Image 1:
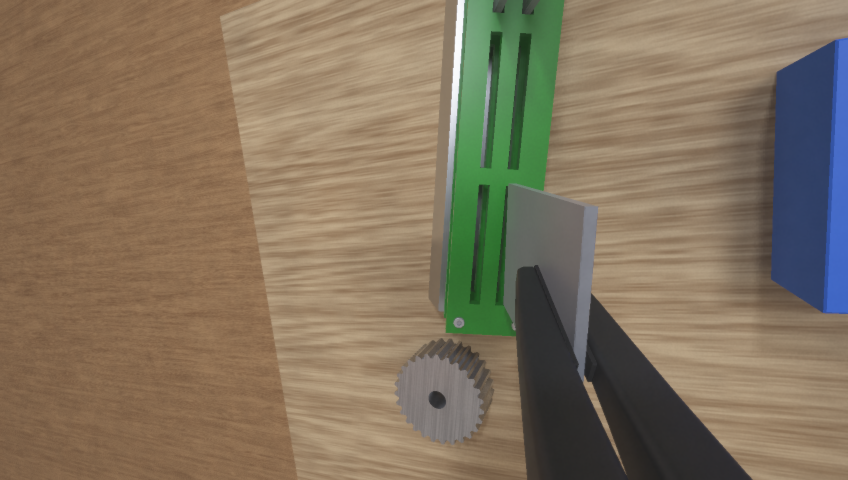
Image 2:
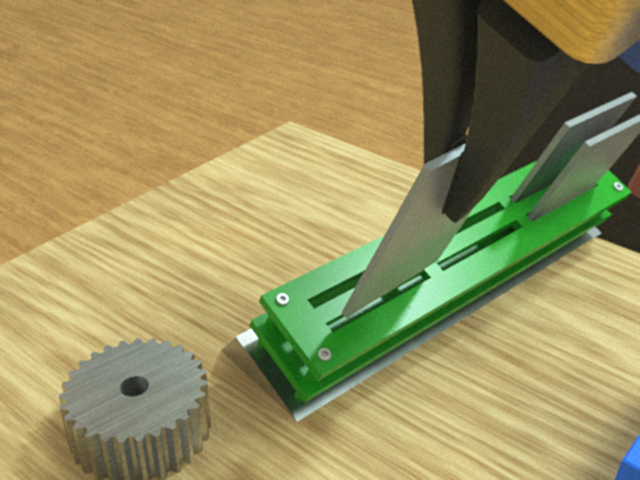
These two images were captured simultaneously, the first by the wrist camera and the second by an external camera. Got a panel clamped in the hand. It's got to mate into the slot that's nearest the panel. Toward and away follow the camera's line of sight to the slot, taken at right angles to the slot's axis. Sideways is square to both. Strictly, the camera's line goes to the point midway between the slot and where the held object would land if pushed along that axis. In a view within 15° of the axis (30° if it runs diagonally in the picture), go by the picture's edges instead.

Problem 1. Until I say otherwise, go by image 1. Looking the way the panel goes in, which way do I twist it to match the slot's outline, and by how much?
Clockwise, 3°
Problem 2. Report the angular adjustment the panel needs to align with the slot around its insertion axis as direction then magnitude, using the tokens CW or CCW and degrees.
CW 3
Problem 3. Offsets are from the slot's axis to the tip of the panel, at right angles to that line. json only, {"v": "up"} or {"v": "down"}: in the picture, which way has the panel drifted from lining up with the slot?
{"v": "up"}
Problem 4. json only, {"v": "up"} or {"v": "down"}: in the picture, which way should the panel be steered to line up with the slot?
{"v": "down"}
